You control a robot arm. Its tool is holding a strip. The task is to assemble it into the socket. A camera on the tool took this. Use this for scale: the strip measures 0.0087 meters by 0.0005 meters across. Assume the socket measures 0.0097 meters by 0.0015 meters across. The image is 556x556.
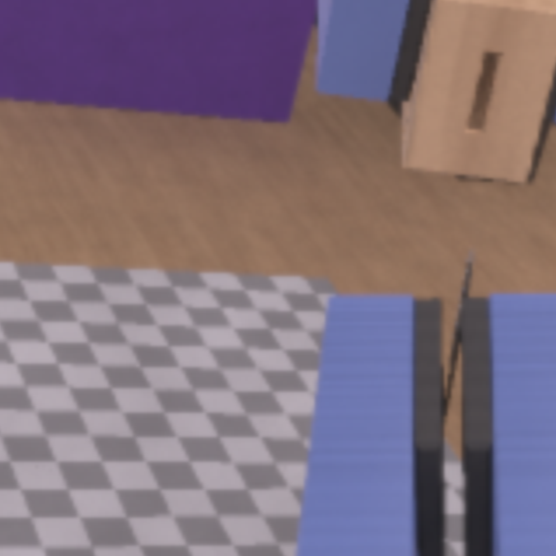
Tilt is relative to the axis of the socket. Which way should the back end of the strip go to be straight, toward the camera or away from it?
Away from the camera, by 18°.
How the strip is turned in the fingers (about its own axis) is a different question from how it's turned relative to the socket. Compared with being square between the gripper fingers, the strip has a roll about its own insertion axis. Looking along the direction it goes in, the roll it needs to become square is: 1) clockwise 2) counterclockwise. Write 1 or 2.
2
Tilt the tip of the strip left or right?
Left
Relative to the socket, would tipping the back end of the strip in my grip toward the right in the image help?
Yes
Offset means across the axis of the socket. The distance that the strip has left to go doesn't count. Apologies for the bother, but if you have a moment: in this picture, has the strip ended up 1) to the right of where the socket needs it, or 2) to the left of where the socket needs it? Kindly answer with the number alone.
2
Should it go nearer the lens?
Yes
